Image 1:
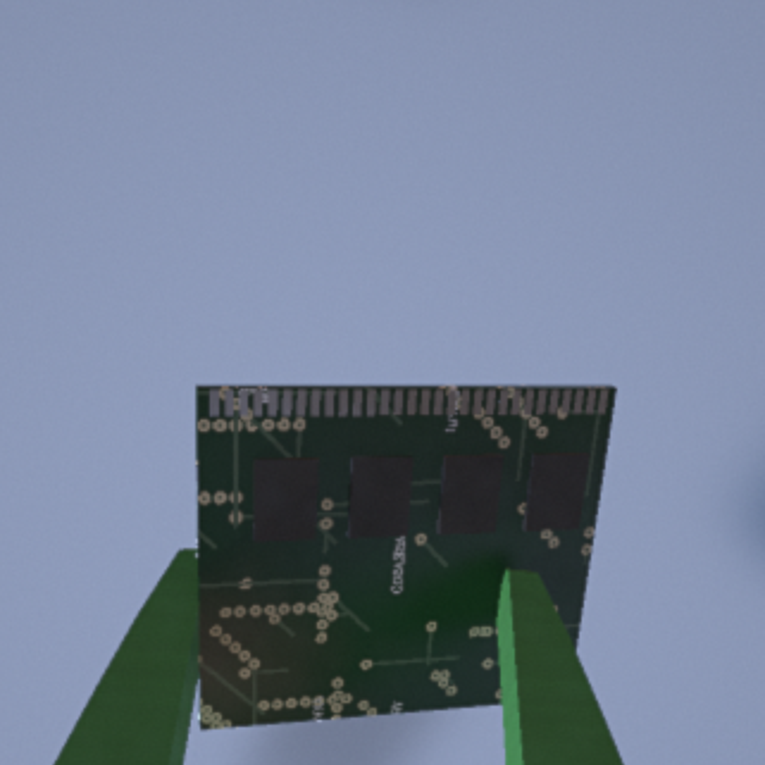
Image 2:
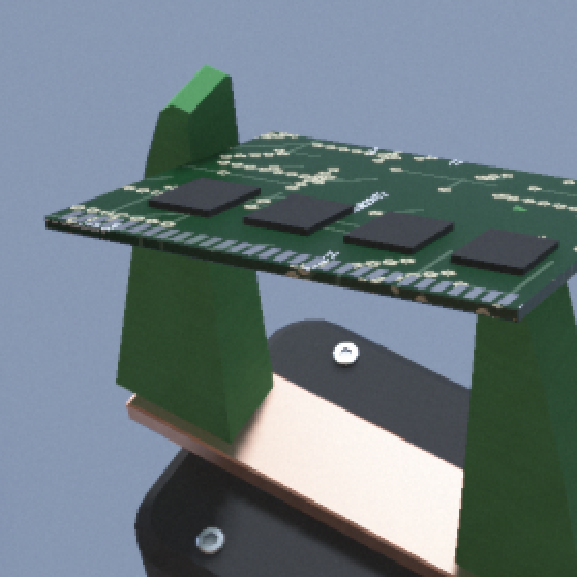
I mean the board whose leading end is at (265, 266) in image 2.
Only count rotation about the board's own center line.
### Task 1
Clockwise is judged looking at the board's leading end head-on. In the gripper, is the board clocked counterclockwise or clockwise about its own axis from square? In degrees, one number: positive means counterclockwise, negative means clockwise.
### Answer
15
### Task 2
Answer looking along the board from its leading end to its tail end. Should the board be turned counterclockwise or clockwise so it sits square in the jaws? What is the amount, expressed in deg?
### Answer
Clockwise, 15°
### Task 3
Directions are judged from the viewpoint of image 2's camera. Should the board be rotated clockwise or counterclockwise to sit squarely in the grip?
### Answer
Clockwise
